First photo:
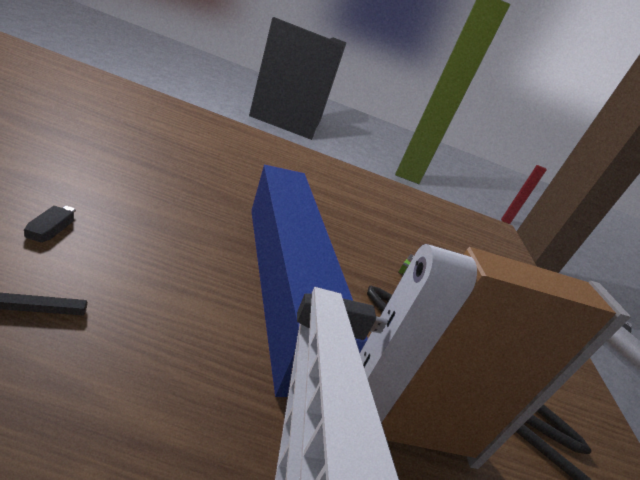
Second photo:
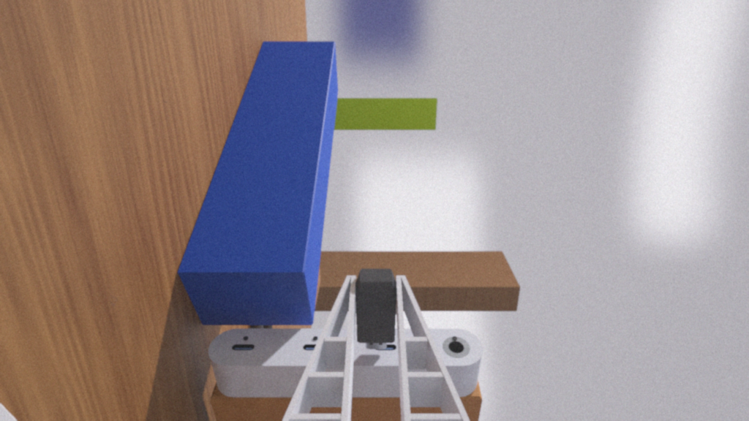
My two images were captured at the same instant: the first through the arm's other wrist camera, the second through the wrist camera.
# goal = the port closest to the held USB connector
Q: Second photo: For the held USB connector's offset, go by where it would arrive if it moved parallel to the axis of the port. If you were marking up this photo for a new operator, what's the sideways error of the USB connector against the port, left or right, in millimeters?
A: Left, 4 mm
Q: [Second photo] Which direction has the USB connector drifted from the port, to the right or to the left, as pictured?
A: It has drifted to the left.
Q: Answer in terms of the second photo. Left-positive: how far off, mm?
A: 4 mm
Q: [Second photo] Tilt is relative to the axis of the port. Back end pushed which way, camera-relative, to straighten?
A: Away from the camera.
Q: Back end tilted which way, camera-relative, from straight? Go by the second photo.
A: Toward the camera.
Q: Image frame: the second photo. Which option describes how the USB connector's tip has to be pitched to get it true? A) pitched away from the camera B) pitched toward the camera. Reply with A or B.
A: B
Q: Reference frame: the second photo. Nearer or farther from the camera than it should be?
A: nearer
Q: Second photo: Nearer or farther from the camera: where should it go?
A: farther
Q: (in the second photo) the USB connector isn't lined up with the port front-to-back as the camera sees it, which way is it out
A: forward, toward the camera
